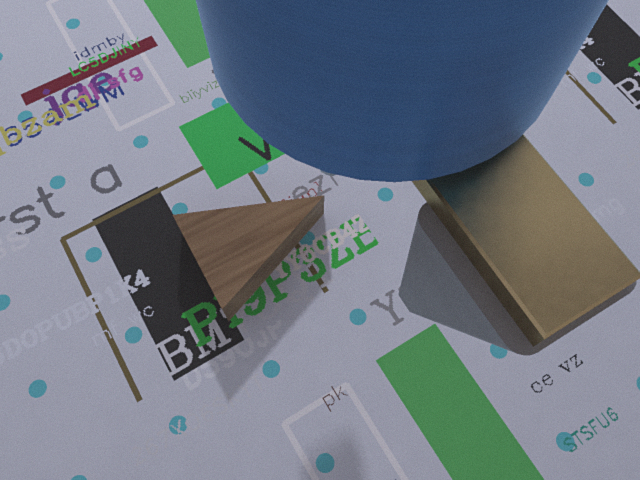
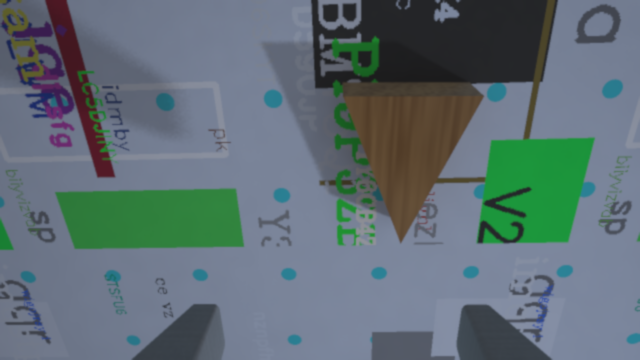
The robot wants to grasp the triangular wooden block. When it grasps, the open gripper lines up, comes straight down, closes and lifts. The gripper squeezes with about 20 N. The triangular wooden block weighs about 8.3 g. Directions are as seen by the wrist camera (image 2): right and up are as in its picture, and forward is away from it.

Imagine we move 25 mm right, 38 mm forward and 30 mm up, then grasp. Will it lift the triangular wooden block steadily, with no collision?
Yes.
